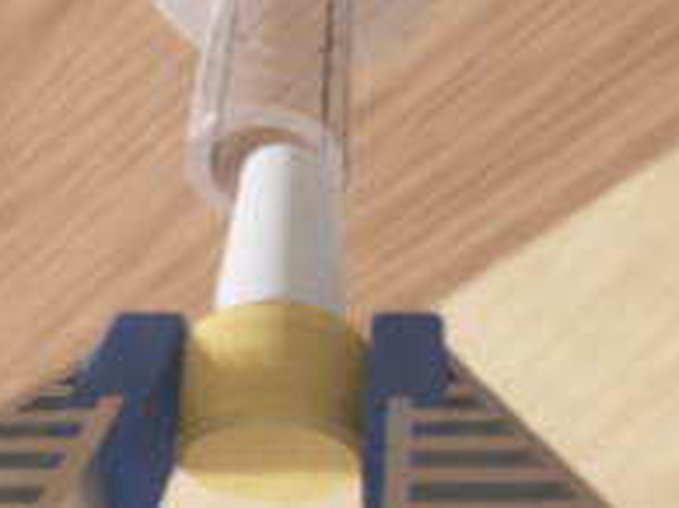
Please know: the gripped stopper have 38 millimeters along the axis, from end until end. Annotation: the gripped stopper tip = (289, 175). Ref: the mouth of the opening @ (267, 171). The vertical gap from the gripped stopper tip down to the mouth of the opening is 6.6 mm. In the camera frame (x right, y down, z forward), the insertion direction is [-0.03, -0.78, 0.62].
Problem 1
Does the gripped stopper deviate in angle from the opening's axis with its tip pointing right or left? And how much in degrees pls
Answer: 1 degree left

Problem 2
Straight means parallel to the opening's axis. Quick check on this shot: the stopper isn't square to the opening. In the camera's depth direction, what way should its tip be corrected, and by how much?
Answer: Away from the camera, 6°

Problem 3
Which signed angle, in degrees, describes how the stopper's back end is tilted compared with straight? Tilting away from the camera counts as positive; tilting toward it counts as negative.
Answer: +6°

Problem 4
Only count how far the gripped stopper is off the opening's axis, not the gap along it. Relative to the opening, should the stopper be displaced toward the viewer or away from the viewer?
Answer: Away from the viewer

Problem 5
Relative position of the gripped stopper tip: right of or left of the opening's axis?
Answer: right

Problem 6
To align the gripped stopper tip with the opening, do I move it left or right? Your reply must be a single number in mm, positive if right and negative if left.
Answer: -2.7

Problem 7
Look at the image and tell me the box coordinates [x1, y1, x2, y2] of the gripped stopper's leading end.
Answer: [245, 144, 334, 204]

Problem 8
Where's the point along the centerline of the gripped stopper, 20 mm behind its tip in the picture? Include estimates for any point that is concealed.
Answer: (281, 314)

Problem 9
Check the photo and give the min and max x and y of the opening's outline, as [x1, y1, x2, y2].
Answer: [209, 125, 324, 212]

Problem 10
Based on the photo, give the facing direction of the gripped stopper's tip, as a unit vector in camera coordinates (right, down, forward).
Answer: [-0.03, -0.85, 0.53]

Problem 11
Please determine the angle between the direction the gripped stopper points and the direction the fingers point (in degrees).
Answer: 29

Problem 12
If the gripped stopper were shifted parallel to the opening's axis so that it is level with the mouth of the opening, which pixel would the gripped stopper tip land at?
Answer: (292, 139)
